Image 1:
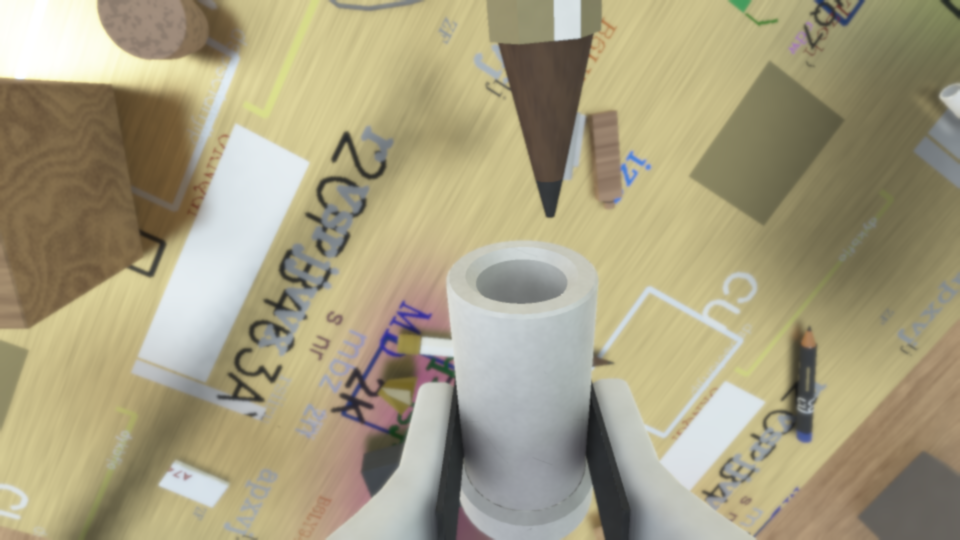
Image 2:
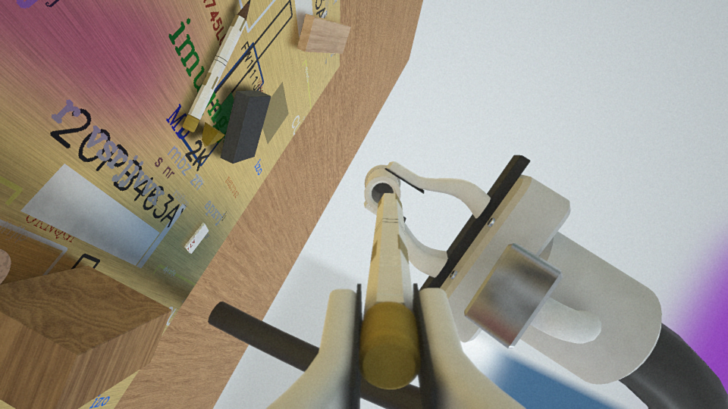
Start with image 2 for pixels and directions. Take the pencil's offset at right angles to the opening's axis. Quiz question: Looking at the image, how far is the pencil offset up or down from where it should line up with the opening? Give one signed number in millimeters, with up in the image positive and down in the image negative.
+1.6 mm
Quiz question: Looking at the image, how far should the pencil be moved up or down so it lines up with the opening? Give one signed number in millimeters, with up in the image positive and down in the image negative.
-1.6 mm
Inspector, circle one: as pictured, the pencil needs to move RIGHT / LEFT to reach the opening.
Left
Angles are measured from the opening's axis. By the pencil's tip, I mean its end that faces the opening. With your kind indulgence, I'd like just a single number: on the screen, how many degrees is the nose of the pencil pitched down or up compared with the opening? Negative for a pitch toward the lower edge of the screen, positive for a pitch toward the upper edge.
+2.1°
